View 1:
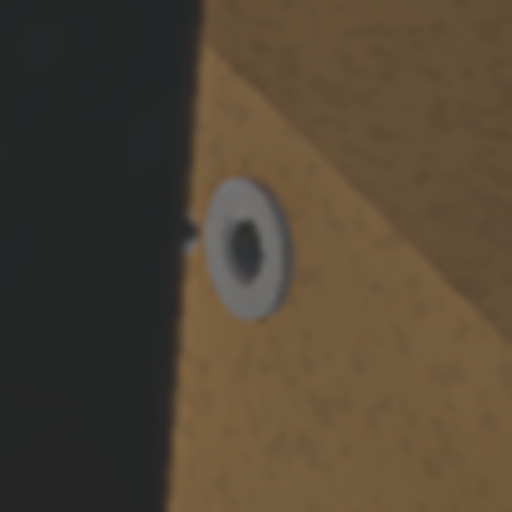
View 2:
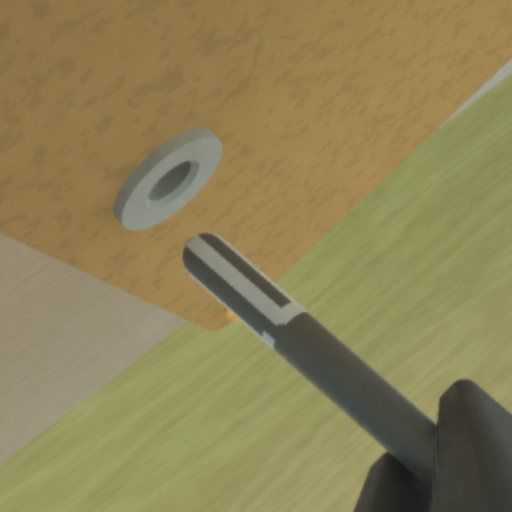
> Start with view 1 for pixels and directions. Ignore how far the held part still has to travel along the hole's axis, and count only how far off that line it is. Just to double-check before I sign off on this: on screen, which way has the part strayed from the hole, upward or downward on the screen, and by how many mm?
Upward, 2.3 mm

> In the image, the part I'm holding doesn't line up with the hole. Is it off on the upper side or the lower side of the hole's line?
upper

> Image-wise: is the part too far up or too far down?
Too far up

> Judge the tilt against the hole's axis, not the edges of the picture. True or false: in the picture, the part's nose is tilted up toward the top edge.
True

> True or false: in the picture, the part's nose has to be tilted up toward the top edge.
False

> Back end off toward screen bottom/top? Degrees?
Toward screen bottom, 9°

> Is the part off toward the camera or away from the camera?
toward the camera

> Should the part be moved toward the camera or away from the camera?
away from the camera
